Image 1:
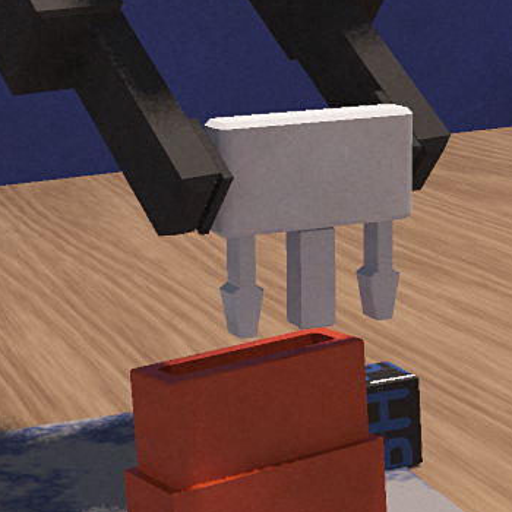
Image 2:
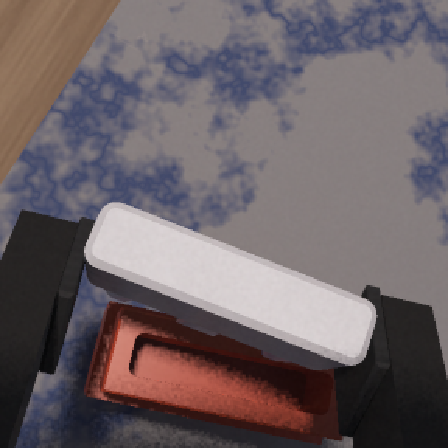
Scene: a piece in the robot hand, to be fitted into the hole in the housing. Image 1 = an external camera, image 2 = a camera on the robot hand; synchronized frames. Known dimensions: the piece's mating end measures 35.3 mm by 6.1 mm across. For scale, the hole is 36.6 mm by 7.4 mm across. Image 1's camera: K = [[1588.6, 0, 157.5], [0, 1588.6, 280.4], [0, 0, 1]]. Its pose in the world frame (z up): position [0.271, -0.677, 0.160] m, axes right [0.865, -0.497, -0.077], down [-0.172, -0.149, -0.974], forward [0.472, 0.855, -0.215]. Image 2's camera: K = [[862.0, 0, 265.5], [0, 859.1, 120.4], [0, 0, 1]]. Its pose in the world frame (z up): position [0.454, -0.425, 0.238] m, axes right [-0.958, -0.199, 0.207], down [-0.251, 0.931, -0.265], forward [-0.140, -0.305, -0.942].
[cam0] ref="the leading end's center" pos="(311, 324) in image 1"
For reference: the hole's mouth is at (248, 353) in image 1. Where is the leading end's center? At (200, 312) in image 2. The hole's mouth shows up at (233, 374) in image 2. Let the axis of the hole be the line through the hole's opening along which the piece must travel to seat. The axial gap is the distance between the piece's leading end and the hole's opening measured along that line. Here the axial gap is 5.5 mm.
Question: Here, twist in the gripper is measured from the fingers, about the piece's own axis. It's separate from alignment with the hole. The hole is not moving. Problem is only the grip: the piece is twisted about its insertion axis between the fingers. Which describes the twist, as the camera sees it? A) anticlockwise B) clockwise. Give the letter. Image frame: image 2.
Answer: B

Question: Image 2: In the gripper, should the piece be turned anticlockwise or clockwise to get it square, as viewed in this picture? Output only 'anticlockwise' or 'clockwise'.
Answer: anticlockwise
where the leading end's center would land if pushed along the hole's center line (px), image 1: (312, 353)
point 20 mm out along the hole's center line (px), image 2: (255, 376)

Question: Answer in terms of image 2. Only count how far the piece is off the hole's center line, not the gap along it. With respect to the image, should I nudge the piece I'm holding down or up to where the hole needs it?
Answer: down

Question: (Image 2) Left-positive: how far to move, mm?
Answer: -7 mm

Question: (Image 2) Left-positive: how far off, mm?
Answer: 7 mm

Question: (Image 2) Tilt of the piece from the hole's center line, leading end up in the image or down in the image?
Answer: down

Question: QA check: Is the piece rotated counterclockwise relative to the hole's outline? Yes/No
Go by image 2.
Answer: No
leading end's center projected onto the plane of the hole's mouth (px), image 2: (196, 314)

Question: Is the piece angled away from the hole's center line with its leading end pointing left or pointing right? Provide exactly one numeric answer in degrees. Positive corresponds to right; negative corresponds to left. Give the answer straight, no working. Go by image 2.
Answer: 1.5

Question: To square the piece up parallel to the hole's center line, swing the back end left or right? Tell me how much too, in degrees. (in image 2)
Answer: right, 1.5 degrees
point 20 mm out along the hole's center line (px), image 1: (241, 250)
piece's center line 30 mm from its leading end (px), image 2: (224, 291)
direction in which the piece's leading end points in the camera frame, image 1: [0.03, 0.97, 0.23]
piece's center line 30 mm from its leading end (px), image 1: (310, 166)
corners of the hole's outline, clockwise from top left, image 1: (155, 368), (315, 331), (337, 338), (175, 376)

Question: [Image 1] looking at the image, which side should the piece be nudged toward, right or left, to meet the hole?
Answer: left

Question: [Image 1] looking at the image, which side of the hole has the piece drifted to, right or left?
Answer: right
